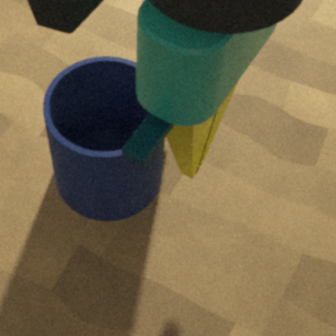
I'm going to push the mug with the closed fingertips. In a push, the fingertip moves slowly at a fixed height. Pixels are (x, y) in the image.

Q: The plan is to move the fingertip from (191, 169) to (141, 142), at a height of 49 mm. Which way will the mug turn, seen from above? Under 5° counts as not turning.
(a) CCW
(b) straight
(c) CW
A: b

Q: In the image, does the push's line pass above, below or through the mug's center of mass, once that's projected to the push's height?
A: Through it

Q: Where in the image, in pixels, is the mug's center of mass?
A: (113, 139)

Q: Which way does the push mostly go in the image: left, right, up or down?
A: left
